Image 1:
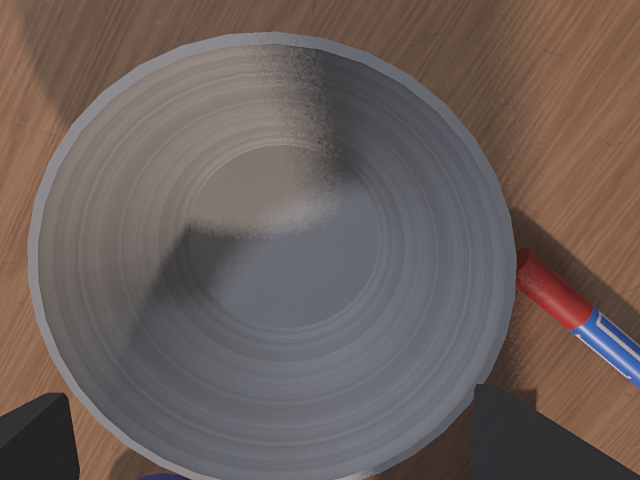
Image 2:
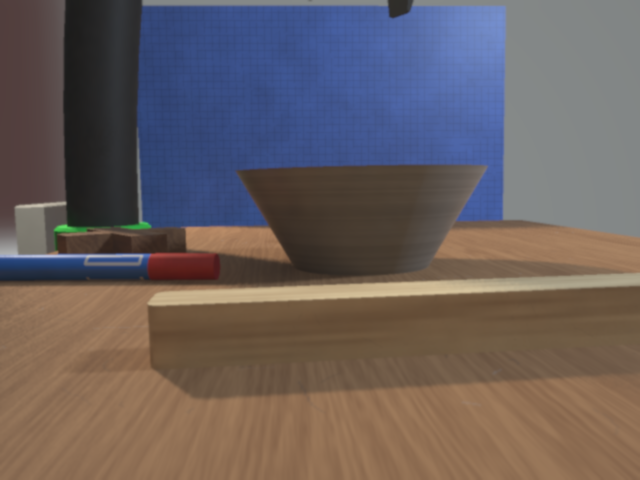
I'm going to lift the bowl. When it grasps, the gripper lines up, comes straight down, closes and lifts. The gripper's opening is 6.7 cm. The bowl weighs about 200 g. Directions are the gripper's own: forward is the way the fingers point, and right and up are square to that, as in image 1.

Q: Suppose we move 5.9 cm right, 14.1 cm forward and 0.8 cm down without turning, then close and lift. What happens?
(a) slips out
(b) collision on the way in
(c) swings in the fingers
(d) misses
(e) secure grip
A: c
